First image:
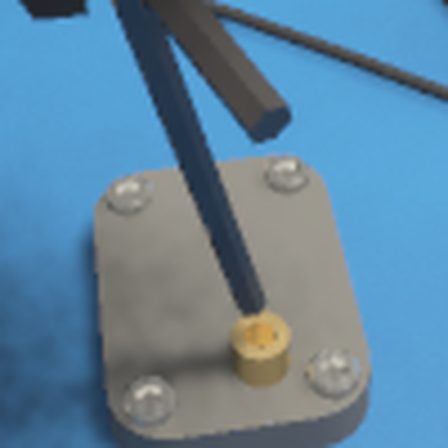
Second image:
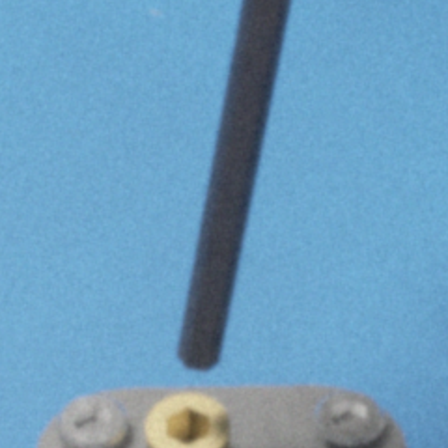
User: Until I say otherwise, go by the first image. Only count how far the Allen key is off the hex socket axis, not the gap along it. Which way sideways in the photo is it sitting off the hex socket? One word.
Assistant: left

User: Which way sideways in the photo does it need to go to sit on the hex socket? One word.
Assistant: right

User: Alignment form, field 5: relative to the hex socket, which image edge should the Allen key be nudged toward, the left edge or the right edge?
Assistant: Right edge

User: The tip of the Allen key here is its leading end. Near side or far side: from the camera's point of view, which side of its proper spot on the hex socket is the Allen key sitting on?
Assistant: Near side

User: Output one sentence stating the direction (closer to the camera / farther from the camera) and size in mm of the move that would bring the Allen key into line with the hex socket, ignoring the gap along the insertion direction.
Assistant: Move it 1 mm farther from the camera.

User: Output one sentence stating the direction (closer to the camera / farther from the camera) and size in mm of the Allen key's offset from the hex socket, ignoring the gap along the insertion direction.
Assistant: The Allen key is 1 mm closer to the camera.

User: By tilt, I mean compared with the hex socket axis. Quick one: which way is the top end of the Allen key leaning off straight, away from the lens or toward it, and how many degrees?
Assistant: Toward the lens, 14.3°

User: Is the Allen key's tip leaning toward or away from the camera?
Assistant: It's leaning away from the camera.

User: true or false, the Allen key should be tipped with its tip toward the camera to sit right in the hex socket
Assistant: true

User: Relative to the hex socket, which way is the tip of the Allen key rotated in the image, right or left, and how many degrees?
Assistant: Right, 8.4 degrees

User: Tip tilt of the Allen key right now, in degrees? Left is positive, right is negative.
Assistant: -8.4°

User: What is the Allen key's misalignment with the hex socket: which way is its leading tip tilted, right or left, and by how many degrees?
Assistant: Right, 8.4 degrees

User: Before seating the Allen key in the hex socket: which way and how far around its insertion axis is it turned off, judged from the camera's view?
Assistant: counterclockwise 22.9°
